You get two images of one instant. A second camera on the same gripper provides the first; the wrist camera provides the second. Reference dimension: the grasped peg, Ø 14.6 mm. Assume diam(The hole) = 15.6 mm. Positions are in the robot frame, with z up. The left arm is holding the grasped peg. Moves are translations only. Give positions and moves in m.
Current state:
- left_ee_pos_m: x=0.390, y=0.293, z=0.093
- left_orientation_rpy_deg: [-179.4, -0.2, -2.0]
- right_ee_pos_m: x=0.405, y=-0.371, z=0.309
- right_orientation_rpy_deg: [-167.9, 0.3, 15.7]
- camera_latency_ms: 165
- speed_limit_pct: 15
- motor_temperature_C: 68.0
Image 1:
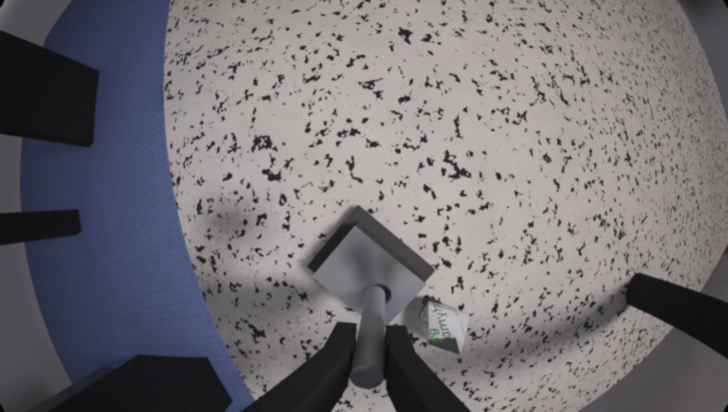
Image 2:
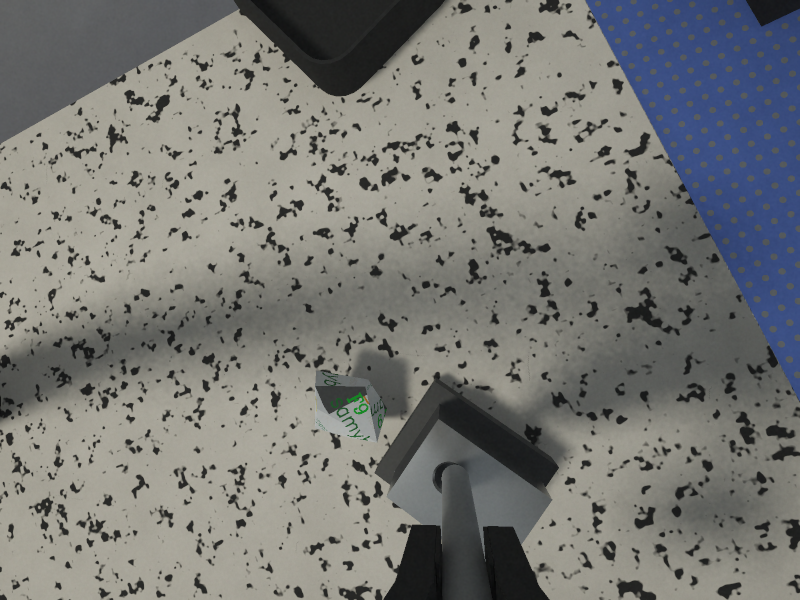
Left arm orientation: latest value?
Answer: [-179.4, -0.2, -2.0]
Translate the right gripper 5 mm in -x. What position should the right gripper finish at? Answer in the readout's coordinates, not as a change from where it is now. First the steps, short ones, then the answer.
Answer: Now at x=0.405, y=-0.371, z=0.309
Move by x=-0.005, y=0.000, z=0.000
x: 0.405 - 0.005 = 0.400
y: -0.371 + 0.000 = -0.371
z: 0.309 + 0.000 = 0.309
=> x=0.400, y=-0.371, z=0.309
